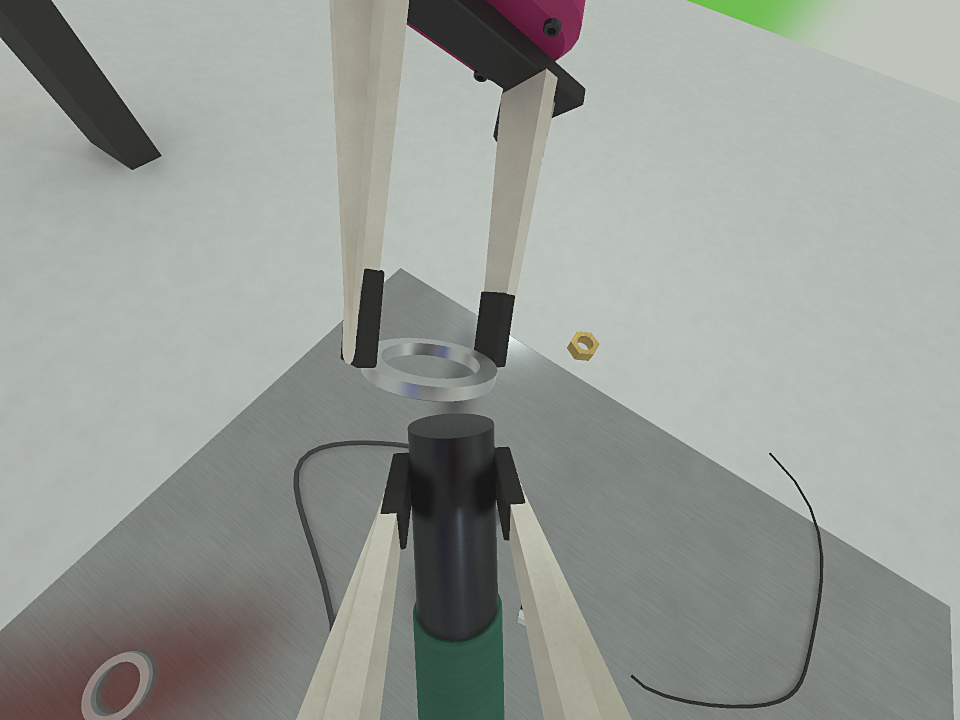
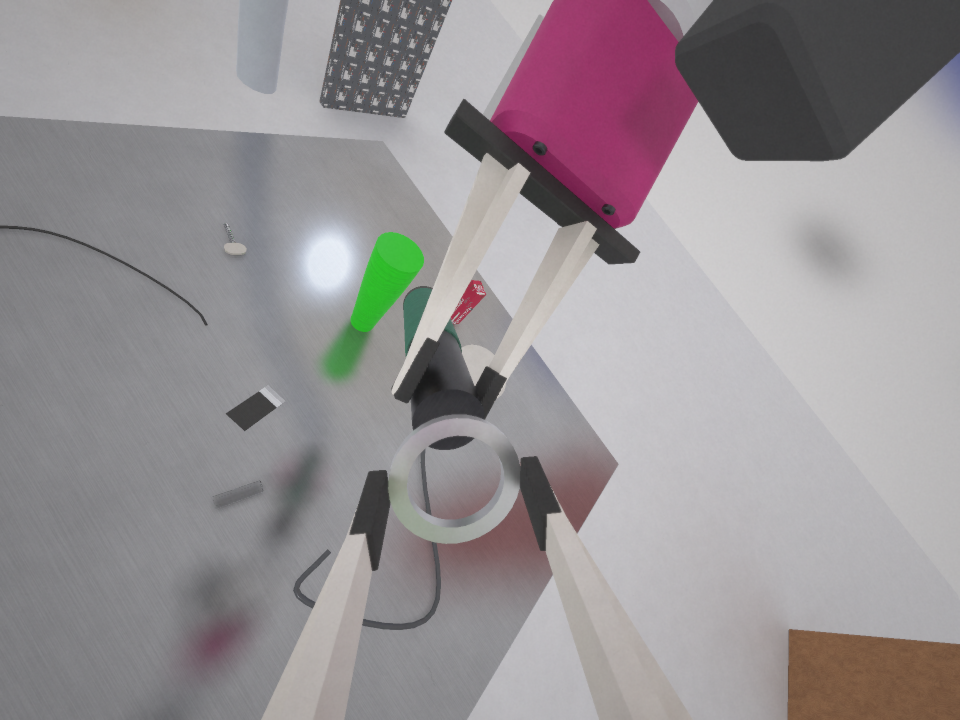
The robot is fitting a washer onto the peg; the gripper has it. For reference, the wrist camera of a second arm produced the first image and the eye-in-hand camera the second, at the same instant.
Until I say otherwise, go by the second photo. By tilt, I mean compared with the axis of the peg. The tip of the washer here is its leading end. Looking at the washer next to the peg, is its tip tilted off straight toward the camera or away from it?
Its tip is tilted off away from the camera.
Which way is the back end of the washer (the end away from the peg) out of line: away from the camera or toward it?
Toward it
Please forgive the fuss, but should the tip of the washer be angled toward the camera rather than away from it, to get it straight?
Yes
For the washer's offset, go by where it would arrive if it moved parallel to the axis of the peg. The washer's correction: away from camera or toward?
Toward the camera.
